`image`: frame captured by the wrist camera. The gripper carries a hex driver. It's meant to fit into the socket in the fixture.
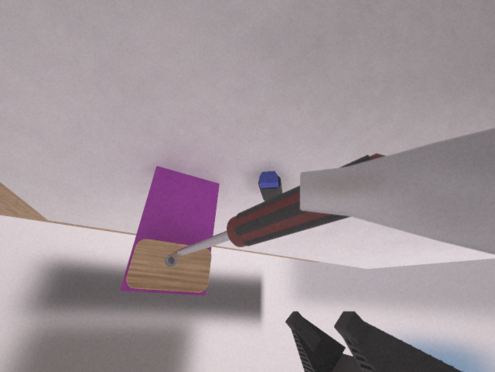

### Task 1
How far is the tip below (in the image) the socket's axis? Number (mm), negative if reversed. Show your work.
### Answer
Tip at [174, 255], socket at [171, 260]
Gap along the axis ≈ 20.7 mm
Pushed straight in, it lands at [170, 258]
Its miss has a component of 1.8 px toward the top of the picture
Scale that way ≈ 1.23 px/mm
Offset = 1.8 / 1.23 = 1.5 mm
Answer: -1.5

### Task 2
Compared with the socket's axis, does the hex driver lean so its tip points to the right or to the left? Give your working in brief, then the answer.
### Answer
Tip at [174, 255]
50 mm back along its center line: [212, 241]
If it were straight, that would be at [190, 244]
The difference has a component of 22.0 px to the right
At about 1.62 px/mm, that's 22.0 / 1.62 = 13.6 mm
Its rear end leans asin(13.6 / 50) = 16° that way, so its tip points to the left
Answer: left

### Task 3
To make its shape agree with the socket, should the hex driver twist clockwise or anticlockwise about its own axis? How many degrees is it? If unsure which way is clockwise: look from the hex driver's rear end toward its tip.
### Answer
Hard to tell from this view: probably between 25 degrees clockwise and 8 degrees anticlockwise. A closer look or another angle would help.

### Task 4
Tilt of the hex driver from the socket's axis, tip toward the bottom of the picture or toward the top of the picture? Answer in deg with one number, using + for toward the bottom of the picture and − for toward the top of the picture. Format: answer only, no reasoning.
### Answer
4
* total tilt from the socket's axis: 16 degrees
